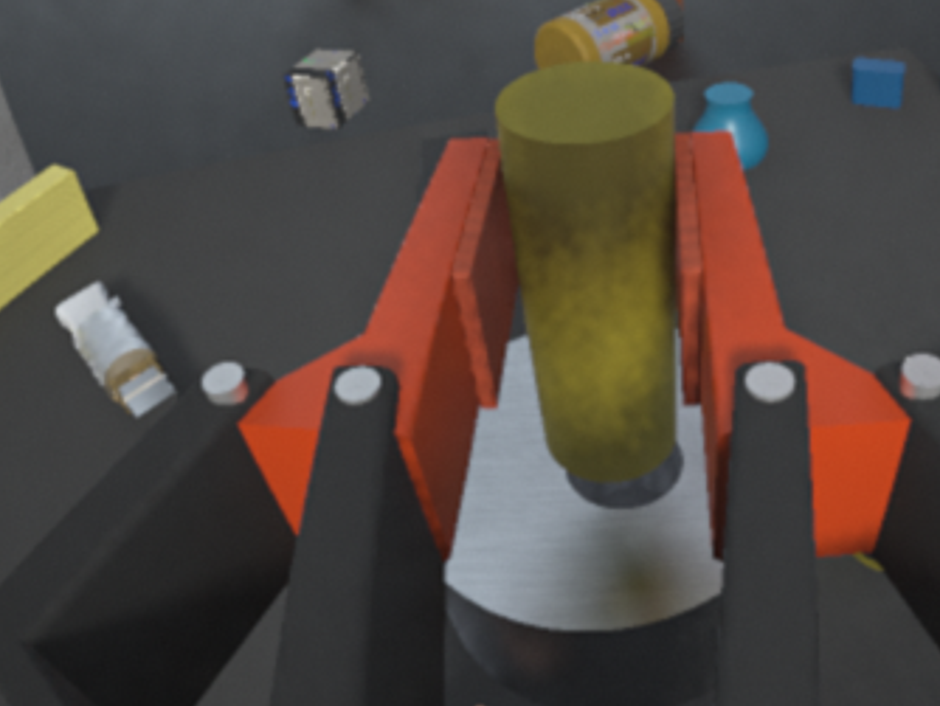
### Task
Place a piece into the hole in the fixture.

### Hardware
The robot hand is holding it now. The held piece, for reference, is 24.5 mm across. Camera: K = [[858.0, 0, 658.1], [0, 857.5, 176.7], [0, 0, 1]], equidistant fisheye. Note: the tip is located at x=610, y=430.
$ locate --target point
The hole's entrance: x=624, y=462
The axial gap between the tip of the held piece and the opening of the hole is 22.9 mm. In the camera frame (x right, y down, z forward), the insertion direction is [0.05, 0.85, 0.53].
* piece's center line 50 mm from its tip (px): x=592, y=207
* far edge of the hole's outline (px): x=618, y=419
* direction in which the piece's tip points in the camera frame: [0.02, 0.84, 0.54]
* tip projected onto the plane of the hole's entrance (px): x=620, y=502
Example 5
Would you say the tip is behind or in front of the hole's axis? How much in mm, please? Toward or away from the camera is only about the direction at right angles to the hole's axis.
in front, 10.7 mm
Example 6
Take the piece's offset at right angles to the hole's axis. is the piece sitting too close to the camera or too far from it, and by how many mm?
too close to the camera, 10.7 mm
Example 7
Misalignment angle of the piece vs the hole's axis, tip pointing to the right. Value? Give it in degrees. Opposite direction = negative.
-1.6
